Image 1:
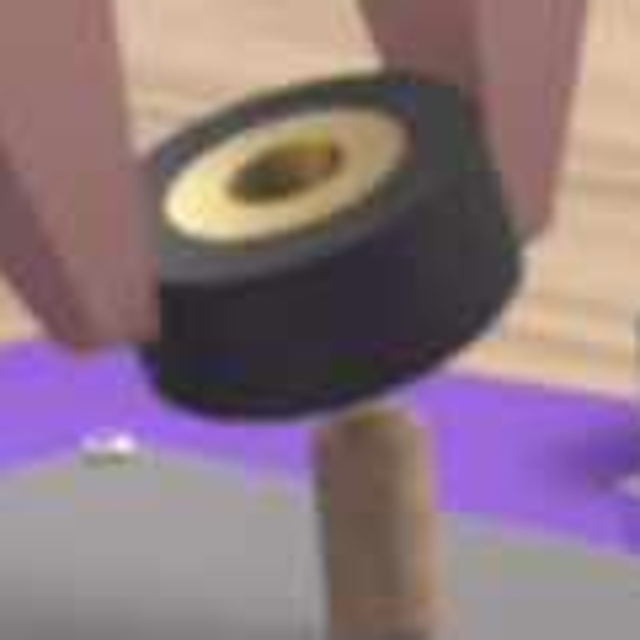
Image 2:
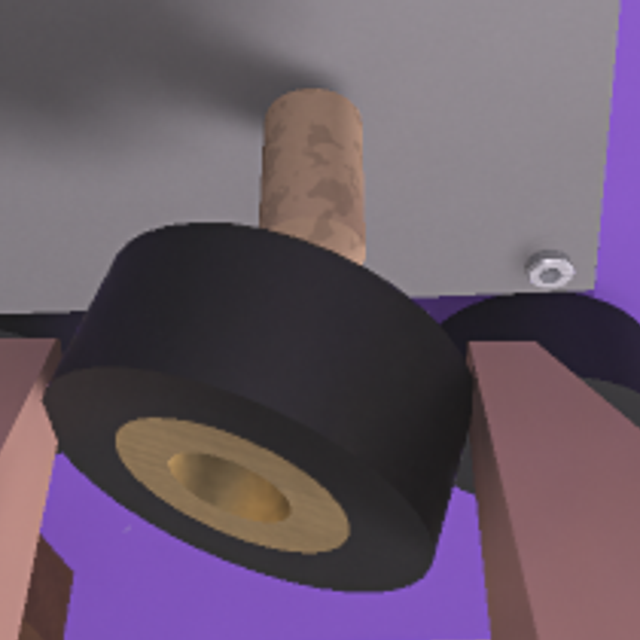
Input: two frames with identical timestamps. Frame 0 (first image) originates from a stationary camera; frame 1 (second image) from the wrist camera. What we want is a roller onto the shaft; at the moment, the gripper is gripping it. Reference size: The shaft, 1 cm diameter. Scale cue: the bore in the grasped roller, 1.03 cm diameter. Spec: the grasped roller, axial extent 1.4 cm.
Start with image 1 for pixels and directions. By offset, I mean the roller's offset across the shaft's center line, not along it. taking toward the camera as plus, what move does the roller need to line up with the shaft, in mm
-0.7 mm
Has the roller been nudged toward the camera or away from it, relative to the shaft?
Toward it
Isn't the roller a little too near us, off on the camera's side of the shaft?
Yes
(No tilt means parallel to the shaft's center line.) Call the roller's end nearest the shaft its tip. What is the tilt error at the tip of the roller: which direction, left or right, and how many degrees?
Right, 12°
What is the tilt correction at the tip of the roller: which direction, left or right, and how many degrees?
Left, 12°
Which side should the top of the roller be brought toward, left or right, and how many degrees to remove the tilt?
Right, 12°
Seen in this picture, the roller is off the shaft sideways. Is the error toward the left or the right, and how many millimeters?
Toward the left, 1.7 mm
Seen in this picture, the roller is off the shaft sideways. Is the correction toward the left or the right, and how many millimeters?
Toward the right, 1.7 mm
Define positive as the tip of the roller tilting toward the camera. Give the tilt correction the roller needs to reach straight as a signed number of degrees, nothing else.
14
